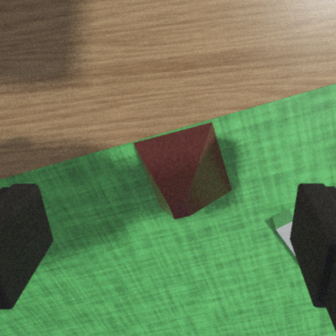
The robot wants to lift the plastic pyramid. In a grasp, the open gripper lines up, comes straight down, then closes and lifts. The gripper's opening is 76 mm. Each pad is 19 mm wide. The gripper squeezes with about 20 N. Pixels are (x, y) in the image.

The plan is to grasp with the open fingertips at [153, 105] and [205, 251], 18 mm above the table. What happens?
It's held firmly, and lifts cleanly.
